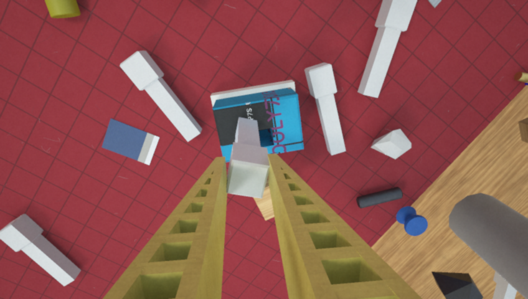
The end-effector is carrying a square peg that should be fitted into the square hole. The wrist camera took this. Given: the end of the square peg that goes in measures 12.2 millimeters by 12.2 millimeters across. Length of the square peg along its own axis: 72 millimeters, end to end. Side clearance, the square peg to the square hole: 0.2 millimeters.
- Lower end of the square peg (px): (246, 127)
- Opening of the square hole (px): (264, 138)
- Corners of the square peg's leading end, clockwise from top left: (238, 117), (257, 120), (253, 137), (235, 134)
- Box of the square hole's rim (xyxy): [253, 128, 274, 148]
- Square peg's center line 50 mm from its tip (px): (247, 159)
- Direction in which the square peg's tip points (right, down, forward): [-0.06, -0.40, 0.92]
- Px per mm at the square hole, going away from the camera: 1.4
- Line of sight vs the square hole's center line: 18 degrees
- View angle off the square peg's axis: 19 degrees
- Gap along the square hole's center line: 3.2 mm
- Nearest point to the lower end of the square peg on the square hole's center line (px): (264, 139)
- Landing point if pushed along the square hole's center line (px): (246, 126)
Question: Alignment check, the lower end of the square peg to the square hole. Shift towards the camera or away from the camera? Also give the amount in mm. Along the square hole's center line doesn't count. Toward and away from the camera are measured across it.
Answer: Away, 10.4 mm
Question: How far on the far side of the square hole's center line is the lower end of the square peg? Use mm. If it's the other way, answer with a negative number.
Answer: -10.4
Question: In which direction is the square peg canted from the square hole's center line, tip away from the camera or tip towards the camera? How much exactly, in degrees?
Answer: Towards, 3 degrees
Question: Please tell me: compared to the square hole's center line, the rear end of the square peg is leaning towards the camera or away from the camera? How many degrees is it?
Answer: Away, 3 degrees
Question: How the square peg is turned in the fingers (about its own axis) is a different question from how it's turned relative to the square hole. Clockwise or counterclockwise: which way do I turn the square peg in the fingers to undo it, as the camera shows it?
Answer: counterclockwise
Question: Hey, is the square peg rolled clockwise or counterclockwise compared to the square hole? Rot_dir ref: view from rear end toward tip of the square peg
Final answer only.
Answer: Clockwise
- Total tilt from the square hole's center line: 3 degrees
